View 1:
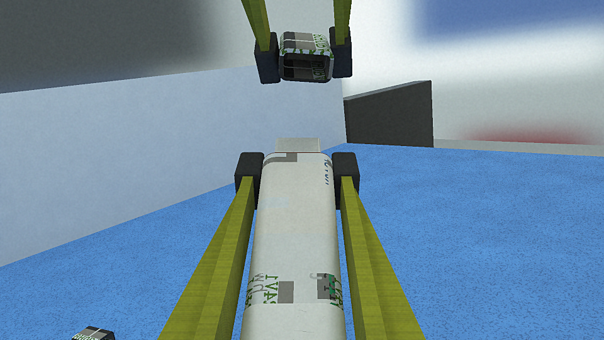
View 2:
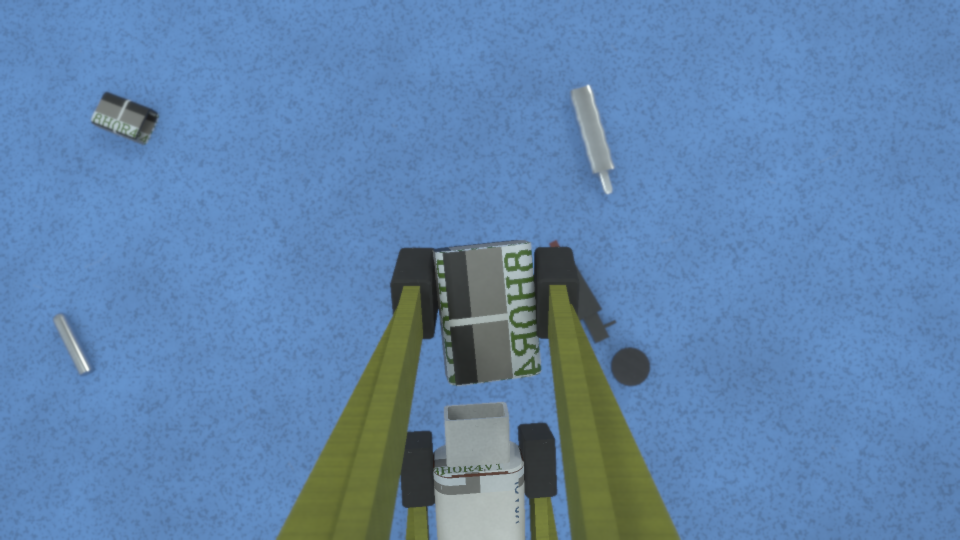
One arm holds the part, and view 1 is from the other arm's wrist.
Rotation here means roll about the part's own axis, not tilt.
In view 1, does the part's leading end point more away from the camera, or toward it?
Toward
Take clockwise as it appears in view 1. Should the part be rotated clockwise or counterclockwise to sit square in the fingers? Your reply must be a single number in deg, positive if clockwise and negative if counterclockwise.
-10
